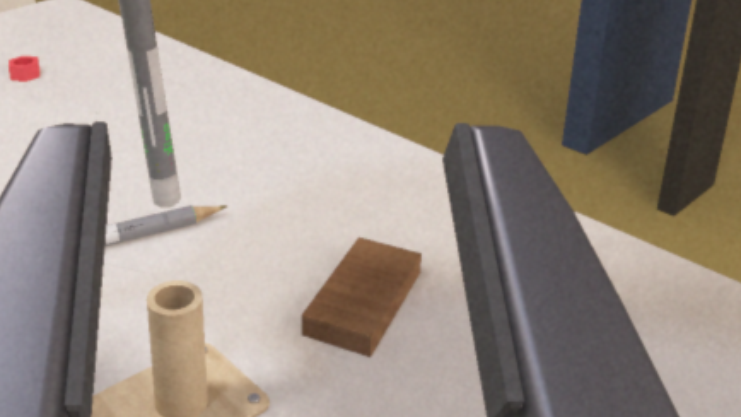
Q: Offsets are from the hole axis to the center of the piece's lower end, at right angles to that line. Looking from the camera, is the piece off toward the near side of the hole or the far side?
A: Far side
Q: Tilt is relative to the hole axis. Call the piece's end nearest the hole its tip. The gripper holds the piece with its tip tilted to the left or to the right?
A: The tip is tilted to the right.
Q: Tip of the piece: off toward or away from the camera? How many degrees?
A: Toward, 4°
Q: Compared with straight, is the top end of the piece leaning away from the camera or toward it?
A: Away
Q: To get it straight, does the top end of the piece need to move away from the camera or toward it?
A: Toward
